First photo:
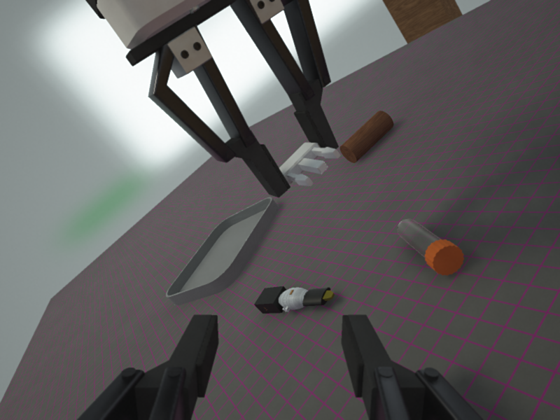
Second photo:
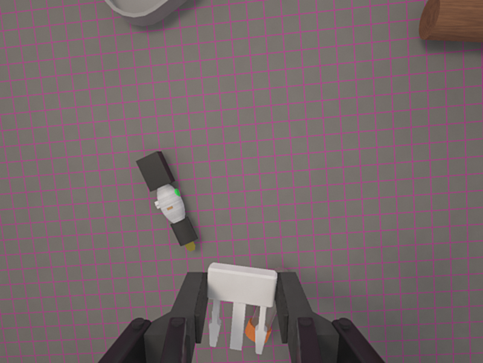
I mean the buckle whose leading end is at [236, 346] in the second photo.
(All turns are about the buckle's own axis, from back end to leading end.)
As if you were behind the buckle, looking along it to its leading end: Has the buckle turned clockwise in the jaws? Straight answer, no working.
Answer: Yes
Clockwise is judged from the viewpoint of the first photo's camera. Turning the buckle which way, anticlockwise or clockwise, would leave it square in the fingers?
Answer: Clockwise
